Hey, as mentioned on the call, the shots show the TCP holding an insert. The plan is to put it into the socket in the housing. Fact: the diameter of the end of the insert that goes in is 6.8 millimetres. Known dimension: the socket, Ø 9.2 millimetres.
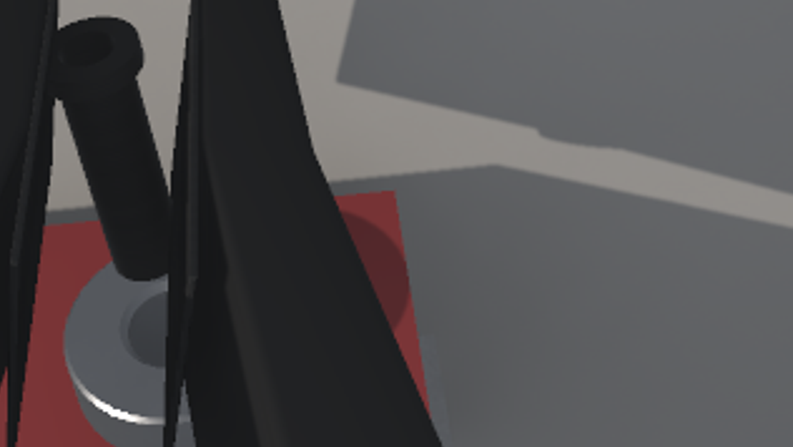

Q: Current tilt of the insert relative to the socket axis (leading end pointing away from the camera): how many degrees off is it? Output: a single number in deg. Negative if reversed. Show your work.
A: If it were straight, the insert would be seen about 43° from end-on
It's seen about 47° from end-on
Its tail end leans 47 - 43 = 4° further from the camera, so its leading end points nearer to the camera
=> -4
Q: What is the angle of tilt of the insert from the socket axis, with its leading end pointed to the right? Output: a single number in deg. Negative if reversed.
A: 1
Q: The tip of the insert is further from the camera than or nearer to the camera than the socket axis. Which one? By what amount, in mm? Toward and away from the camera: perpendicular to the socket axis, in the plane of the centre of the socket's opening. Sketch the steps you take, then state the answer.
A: Leading end at (148, 253), socket at (172, 322)
Gap along the axis ≈ 12.1 mm
Pushed straight in, it lands at (171, 338)
Its miss has a component of 15.5 px nearer to the camera
Scale that way ≈ 8.3 px/mm
Offset = 15.5 / 8.3 = 1.9 mm
=> nearer, 1.9 mm
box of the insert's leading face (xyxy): [113, 227, 184, 281]
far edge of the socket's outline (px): (162, 287)
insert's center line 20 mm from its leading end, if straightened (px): (105, 93)
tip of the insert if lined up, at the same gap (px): (149, 237)
